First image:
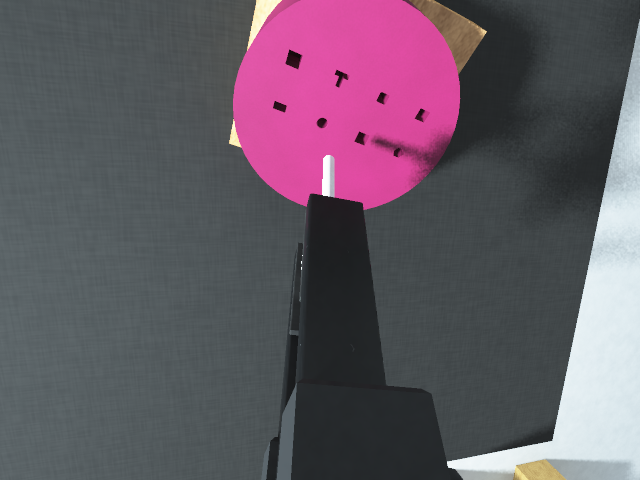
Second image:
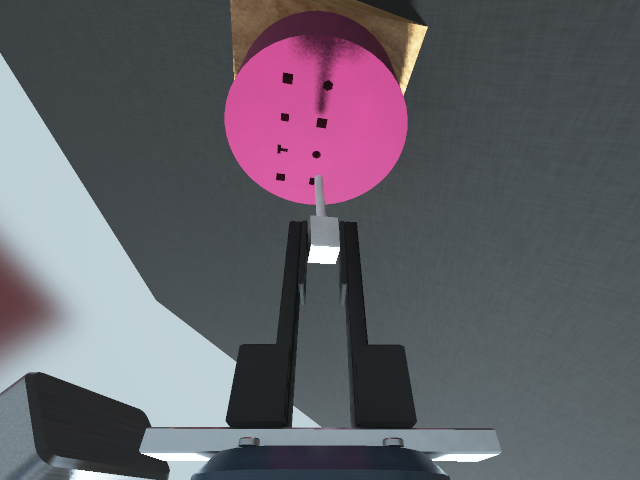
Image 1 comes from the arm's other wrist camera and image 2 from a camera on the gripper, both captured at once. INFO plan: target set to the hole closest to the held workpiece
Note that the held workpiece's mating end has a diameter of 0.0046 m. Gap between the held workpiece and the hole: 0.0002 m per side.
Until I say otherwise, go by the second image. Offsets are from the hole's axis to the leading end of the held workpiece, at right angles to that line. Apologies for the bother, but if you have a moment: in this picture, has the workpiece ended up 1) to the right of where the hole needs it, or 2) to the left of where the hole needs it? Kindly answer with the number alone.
1
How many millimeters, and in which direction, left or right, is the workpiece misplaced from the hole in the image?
1.6 mm, right
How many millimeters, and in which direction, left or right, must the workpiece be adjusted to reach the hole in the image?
1.6 mm, left
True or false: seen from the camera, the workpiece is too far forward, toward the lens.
True
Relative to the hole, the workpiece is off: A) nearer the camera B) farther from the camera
A
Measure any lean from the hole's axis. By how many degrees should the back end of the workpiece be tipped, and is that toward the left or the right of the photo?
3°, toward the left.
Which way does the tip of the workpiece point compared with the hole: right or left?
Left
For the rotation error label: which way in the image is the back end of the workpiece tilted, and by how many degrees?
Right, 3°
